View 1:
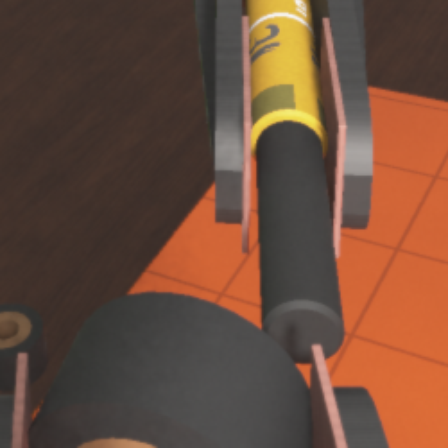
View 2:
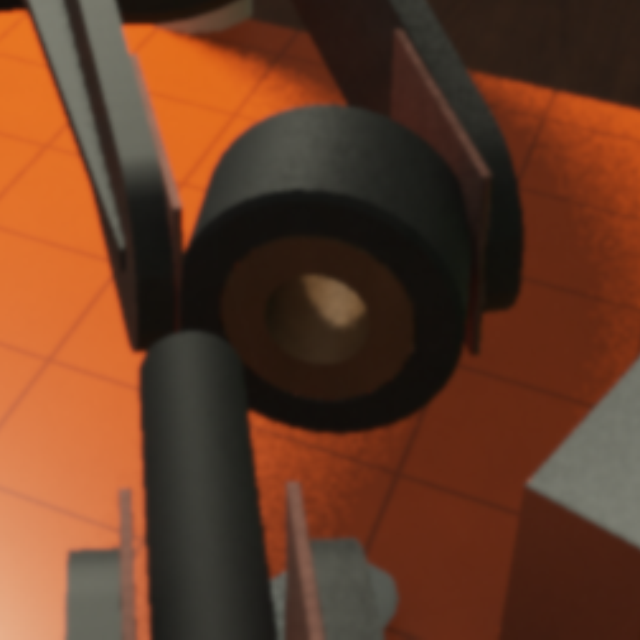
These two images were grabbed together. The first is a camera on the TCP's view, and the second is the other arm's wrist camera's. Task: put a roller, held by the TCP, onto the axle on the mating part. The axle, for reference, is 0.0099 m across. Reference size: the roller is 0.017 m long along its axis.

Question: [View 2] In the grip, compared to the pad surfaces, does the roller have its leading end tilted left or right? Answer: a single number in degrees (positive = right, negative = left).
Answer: -21

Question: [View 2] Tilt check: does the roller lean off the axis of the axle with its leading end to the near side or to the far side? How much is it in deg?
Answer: 3 deg to the near side

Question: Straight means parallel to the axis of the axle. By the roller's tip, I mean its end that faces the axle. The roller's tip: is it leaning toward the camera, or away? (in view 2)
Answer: toward

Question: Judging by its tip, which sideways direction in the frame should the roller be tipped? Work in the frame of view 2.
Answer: Right

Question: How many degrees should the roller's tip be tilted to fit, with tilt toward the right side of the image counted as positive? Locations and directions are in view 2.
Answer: 14°

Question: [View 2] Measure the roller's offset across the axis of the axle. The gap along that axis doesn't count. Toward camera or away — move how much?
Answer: 3 mm toward the camera.

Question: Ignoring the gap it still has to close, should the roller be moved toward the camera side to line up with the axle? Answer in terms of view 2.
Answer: Yes

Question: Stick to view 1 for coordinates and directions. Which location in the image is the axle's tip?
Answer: (303, 336)

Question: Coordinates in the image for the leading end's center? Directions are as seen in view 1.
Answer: (192, 388)

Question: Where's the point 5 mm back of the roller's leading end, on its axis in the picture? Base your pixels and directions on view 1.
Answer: (180, 421)

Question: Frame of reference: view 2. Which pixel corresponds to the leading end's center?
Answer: (316, 320)

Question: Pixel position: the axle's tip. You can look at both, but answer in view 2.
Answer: (190, 369)

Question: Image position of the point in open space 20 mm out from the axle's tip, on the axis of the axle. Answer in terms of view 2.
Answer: (179, 243)

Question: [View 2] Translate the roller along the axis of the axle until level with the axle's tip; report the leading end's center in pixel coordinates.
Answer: (327, 374)

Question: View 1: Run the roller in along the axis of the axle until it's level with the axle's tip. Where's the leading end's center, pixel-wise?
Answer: (194, 338)
